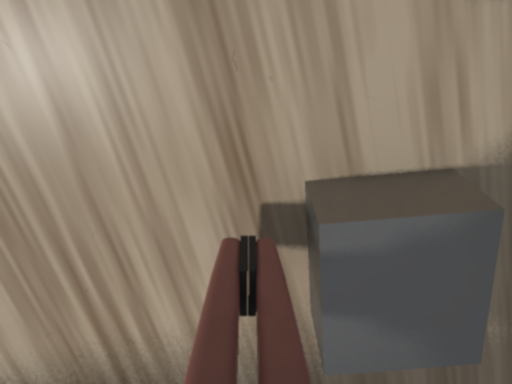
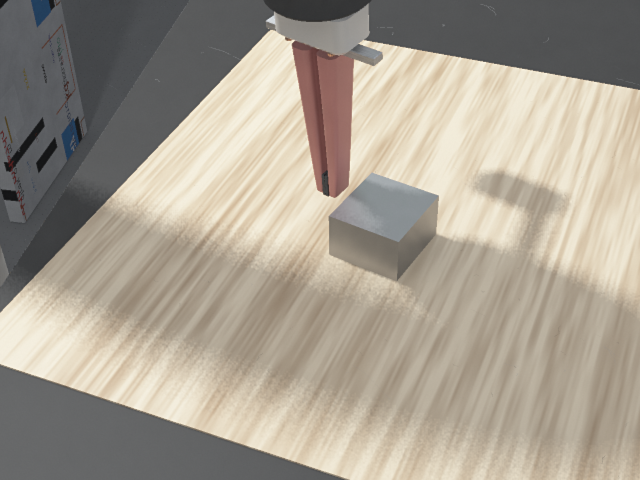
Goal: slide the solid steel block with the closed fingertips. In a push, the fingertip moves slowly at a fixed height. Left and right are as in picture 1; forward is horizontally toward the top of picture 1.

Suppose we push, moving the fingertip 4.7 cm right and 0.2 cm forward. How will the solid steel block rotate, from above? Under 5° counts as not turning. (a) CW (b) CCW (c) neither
a
